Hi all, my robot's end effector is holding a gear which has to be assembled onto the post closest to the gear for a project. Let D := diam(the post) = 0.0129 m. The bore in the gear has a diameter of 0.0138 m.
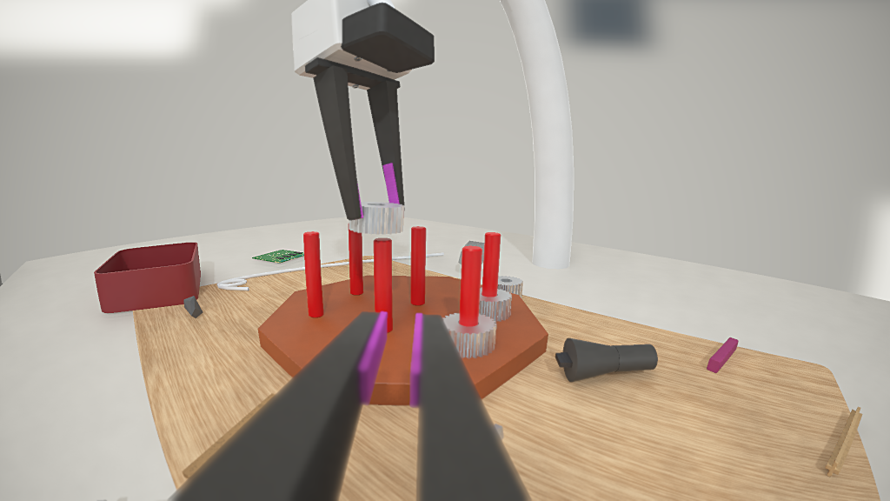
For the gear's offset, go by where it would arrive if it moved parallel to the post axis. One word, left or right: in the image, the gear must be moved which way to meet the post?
right
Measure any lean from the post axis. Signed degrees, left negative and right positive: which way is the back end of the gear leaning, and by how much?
+3°
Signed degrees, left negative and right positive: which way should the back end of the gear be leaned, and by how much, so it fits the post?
-3°
